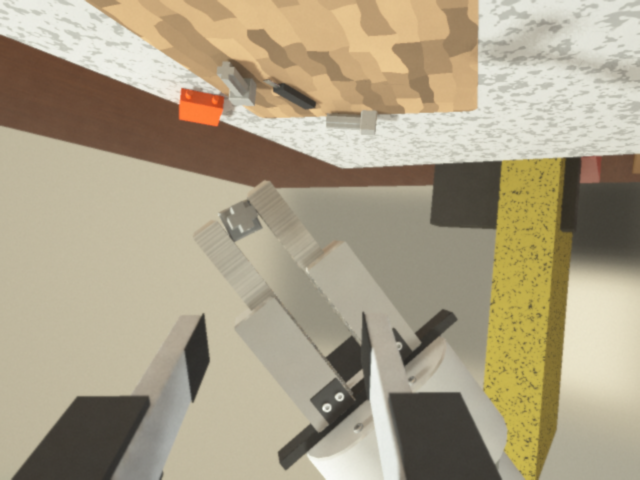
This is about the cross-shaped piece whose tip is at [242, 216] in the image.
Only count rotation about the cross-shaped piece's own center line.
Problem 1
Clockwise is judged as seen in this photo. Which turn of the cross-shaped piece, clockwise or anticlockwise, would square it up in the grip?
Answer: Anticlockwise
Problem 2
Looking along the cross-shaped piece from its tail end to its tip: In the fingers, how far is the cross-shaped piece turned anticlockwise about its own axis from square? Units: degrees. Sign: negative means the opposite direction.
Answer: 11
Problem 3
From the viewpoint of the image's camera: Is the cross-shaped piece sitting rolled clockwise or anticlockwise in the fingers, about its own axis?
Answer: Clockwise
